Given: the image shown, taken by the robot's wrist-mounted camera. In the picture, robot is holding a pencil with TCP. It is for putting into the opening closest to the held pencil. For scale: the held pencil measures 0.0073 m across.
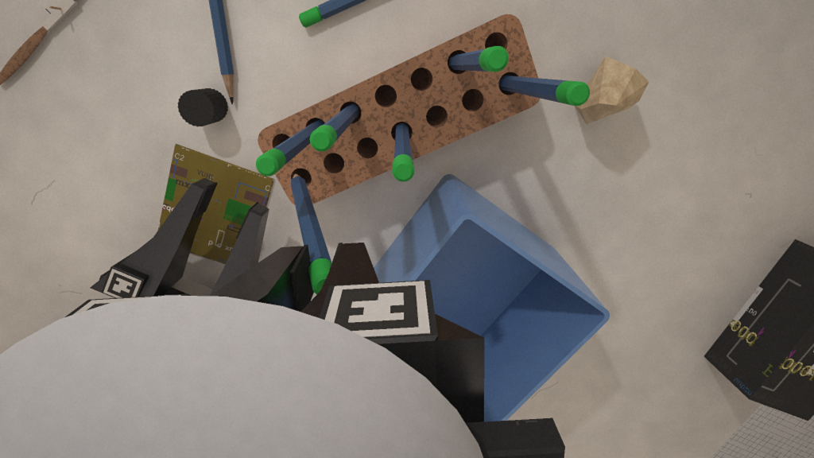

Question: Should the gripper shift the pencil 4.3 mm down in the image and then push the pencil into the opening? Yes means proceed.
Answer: No. Tilt the pencil's tail end 16° left and 3° up in the image, pivoting on its leading end. Then make that move, and push it straight in.
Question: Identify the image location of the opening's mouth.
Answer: (301, 178)
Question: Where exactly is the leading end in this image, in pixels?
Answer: (295, 174)
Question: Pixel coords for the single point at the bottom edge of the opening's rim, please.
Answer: (302, 188)
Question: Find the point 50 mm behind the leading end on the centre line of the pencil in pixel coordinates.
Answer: (304, 205)
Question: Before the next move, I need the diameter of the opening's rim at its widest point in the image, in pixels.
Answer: 21 px
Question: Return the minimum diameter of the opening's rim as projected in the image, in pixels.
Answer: 19 px
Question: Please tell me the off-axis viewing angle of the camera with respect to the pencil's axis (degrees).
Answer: 16°
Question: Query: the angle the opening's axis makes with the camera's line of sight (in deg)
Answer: 19°
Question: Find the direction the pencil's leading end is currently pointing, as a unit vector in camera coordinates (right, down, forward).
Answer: [-0.30, -0.38, 0.88]
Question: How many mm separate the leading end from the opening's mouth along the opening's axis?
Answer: 8.8 mm
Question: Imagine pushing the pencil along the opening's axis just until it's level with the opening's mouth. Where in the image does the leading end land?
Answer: (299, 170)
